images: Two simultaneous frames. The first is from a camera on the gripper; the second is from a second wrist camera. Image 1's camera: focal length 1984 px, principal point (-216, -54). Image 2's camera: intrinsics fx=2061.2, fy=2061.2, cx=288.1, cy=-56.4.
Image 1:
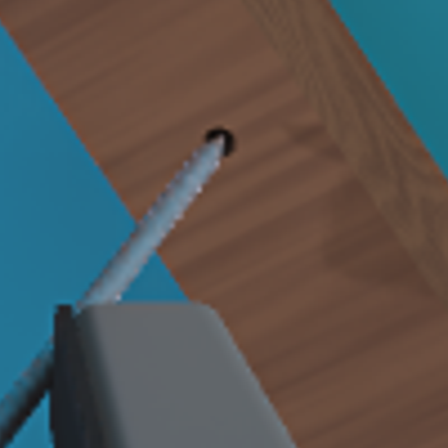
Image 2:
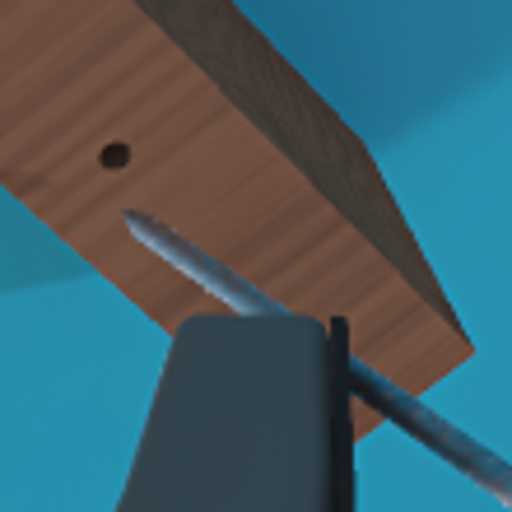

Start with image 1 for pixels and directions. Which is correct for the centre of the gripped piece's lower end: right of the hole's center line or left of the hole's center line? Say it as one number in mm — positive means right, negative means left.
0.1
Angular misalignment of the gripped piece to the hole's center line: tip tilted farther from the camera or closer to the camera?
Closer
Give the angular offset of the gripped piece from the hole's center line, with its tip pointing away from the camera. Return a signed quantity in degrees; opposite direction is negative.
-13
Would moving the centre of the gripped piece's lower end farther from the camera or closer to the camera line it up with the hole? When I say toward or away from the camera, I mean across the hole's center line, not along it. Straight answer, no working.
Farther
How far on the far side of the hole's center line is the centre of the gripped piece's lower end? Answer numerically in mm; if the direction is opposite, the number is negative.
-2.1
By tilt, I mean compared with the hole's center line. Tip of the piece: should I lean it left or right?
Left.
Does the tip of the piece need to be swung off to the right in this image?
No.
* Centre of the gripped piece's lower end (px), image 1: (222, 137)
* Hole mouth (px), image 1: (219, 143)
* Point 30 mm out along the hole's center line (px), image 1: (191, 318)
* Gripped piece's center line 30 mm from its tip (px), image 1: (46, 368)
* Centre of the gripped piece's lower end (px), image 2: (122, 211)
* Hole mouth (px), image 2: (115, 156)
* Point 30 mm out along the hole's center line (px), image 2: (207, 424)
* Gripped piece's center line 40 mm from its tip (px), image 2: (450, 443)
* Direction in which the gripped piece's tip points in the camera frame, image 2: [-0.54, -0.23, 0.81]
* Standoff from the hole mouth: 4.0 mm
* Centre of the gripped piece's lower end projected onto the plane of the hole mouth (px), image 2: (112, 179)
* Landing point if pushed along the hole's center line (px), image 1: (225, 118)
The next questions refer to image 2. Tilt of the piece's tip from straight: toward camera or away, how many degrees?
Away, 7°
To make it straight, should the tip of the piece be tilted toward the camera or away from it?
The tip should be tilted 7° toward the camera.
